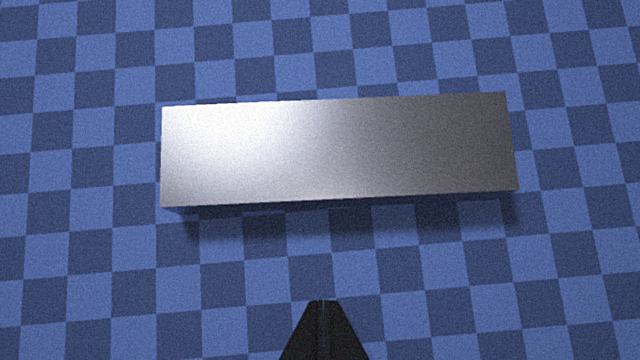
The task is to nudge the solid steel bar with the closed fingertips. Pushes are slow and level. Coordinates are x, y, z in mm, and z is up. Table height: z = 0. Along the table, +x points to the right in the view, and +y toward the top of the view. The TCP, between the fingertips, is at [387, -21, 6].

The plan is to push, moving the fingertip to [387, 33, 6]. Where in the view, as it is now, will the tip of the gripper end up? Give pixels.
[322, 160]

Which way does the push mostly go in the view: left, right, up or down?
up

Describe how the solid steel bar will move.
It slides, and turns clockwise by about 10° (seen from above).
